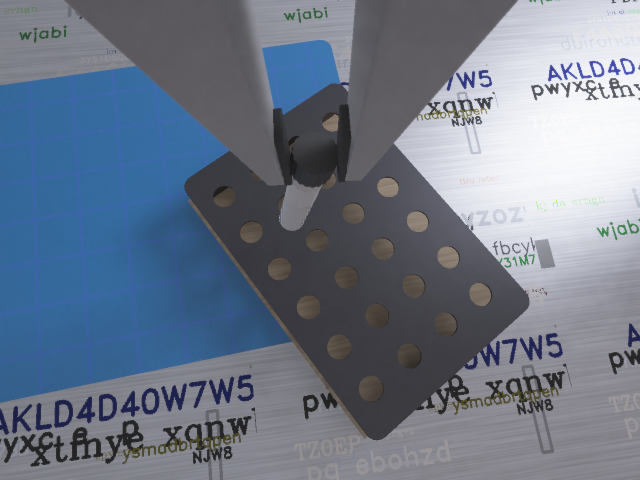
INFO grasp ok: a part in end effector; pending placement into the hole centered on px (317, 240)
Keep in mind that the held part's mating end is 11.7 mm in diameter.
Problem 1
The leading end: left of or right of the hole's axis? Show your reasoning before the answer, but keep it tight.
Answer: Leading end at (291, 219), hole at (317, 240)
Gap along the axis ≈ 26.5 mm
Pushed straight in, it lands at (293, 233)
Its miss has a component of 24.2 px left
Scale that way ≈ 1.86 px/mm
Offset = 24.2 / 1.86 = 13.0 mm
So: left
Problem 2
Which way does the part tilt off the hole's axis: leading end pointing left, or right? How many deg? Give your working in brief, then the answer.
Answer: Leading end at (291, 219)
50 mm back along its center line: (307, 175)
If it were straight, that would be at (286, 177)
The difference has a component of 20.9 px right
At about 2.91 px/mm, that's 20.9 / 2.91 = 7.2 mm
Its upper end leans asin(7.2 / 50) = 8° that way, so its leading end points left
So: 8° left
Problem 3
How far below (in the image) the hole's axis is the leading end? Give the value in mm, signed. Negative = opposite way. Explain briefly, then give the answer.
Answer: Leading end at (291, 219), hole at (317, 240)
Gap along the axis ≈ 26.5 mm
Pushed straight in, it lands at (293, 233)
Its miss has a component of 6.3 px up in the image
Scale that way ≈ 1.8 px/mm
Offset = 6.3 / 1.8 = 3.5 mm
So: -3.5
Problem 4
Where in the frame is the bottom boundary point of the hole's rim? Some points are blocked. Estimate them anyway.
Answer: (317, 251)
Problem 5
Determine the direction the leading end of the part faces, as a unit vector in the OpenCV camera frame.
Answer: [-0.18, 0.25, 0.95]
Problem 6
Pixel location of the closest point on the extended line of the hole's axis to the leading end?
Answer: (319, 226)
